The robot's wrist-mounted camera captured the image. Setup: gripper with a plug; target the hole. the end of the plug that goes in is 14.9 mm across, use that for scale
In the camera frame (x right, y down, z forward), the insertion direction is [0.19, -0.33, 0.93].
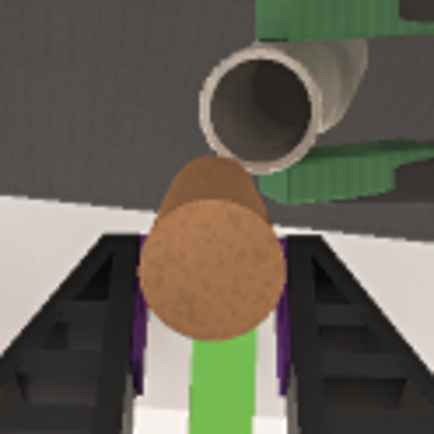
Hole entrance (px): (260, 111)
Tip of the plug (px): (212, 199)
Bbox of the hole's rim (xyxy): [209, 58, 311, 162]
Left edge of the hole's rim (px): (209, 110)
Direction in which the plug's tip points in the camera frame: [0.01, -0.30, 0.95]
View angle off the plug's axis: 10°
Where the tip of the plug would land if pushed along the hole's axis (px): (218, 192)

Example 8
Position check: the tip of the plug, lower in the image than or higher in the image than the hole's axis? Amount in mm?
Lower, 12.9 mm

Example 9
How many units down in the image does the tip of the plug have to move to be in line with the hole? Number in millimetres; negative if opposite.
-12.9

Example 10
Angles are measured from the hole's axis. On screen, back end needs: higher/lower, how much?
Lower, 2°

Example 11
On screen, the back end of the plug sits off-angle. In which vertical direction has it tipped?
Up

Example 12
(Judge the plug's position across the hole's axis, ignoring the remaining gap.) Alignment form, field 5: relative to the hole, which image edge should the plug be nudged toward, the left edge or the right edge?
Right edge

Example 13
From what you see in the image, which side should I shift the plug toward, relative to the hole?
The right

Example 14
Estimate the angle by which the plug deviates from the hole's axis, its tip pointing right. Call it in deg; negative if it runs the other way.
-11

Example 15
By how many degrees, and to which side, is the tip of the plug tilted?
11° to the left
